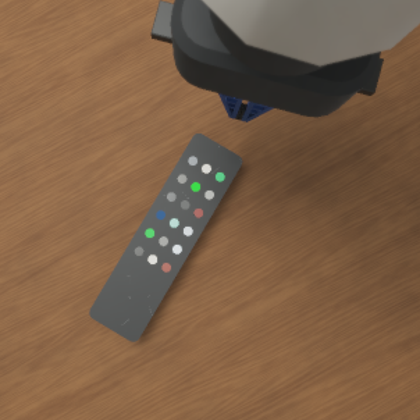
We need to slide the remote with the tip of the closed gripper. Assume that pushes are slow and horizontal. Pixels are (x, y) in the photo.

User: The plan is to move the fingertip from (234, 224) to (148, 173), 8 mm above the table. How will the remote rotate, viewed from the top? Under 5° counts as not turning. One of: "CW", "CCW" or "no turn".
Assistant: CCW
